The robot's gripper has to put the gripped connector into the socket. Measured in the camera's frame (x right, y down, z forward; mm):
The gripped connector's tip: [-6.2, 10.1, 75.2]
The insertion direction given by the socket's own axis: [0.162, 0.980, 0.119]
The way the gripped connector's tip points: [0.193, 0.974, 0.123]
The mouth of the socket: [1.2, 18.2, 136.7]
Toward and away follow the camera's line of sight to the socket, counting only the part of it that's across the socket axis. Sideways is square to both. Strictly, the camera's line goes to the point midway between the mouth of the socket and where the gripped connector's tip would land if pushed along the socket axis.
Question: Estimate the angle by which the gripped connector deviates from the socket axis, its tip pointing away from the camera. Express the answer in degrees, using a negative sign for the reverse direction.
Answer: 0
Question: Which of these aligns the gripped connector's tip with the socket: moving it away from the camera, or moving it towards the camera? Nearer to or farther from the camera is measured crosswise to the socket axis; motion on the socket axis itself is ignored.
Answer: away
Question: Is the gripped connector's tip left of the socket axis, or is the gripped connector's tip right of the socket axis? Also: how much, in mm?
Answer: 8.7 mm left
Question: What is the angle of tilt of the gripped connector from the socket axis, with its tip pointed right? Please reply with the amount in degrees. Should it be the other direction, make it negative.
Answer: 2
